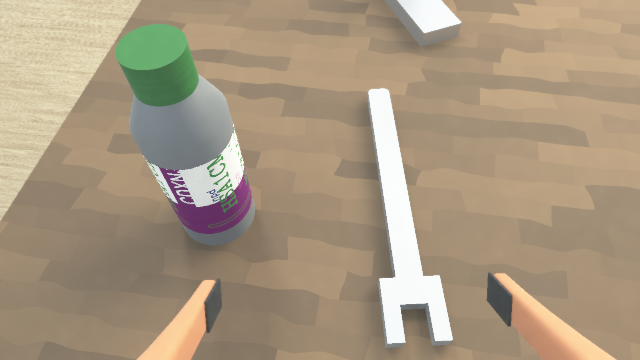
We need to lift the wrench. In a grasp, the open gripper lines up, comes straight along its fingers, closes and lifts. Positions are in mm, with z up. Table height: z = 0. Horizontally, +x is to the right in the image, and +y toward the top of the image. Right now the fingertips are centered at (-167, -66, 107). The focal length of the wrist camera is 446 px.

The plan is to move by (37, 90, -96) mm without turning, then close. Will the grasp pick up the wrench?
Yes.
